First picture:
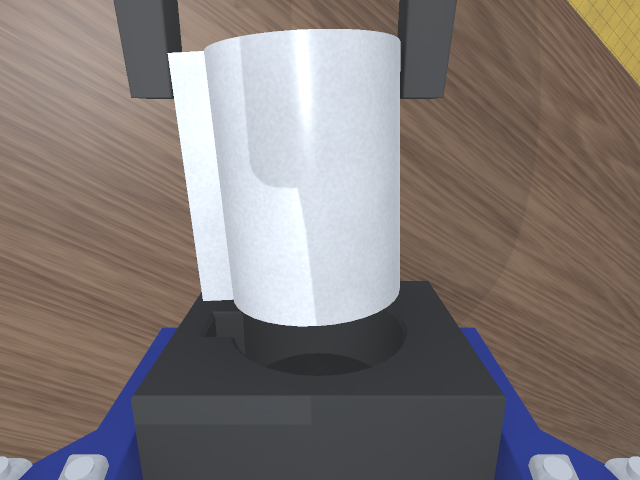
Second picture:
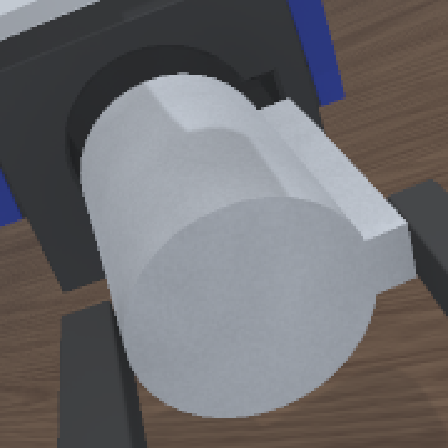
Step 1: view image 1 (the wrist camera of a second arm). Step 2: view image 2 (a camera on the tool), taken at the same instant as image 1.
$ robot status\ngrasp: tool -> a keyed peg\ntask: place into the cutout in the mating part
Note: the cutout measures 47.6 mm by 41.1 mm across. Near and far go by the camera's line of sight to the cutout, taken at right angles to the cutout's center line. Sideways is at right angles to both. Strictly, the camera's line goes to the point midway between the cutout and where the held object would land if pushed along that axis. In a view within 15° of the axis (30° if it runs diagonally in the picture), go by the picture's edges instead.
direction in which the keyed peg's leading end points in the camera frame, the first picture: [0.05, 0.96, 0.28]
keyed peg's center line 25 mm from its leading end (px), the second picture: (208, 225)
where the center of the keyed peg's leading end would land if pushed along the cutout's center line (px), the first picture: (316, 318)
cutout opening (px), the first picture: (318, 323)
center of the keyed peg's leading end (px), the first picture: (316, 286)
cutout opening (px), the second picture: (164, 140)
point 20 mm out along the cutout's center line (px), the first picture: (318, 246)
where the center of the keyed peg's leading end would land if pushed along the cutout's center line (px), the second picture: (170, 150)
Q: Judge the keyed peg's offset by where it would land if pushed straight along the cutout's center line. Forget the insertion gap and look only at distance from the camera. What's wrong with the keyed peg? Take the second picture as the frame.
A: Too far from the camera.
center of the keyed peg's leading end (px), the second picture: (177, 167)
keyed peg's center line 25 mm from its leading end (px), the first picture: (310, 186)
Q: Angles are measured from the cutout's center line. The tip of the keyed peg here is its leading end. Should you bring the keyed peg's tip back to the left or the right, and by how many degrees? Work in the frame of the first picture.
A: The left, 3°
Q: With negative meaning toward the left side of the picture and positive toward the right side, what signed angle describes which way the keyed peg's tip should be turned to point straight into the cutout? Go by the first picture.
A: -3°
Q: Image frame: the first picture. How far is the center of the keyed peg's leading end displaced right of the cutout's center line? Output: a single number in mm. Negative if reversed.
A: -0.6
